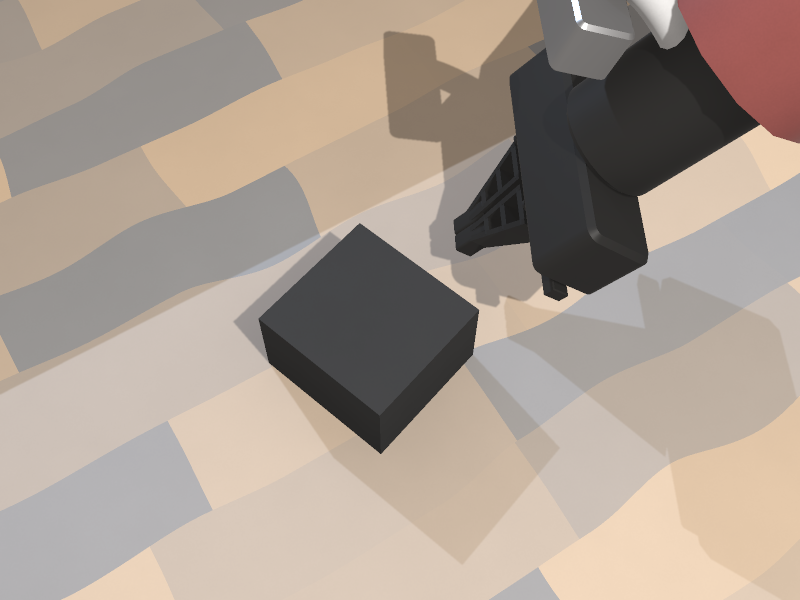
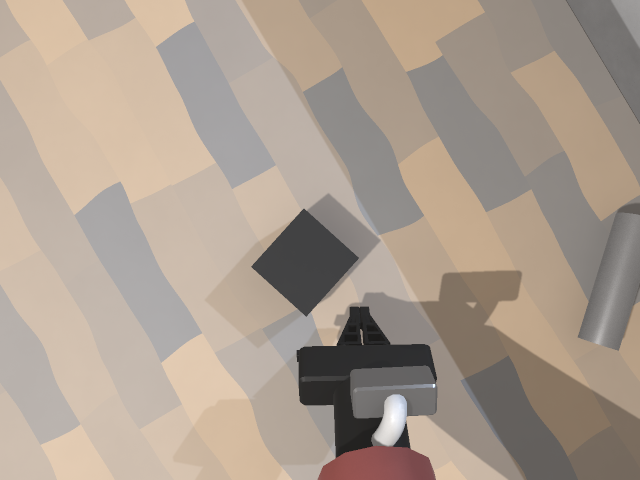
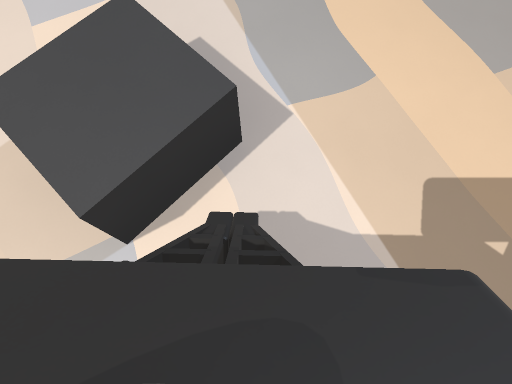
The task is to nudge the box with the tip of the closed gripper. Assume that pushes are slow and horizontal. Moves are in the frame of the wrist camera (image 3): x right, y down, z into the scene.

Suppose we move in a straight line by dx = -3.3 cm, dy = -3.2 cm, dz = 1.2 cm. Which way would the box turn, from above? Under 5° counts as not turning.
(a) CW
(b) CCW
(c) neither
c

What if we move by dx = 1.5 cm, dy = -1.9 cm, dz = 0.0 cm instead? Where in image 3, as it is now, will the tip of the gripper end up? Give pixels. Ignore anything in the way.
(276, 169)
